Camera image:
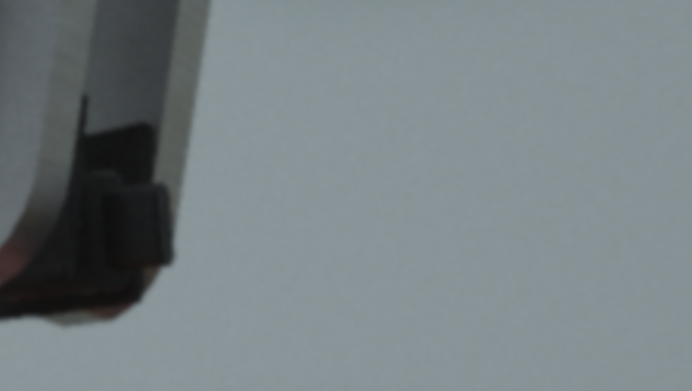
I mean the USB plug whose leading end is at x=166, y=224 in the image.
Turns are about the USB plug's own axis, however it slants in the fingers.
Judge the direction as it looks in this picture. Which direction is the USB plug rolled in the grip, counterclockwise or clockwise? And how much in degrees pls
Counterclockwise, 16 deg

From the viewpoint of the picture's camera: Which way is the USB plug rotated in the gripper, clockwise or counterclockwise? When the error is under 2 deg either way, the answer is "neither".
Counterclockwise
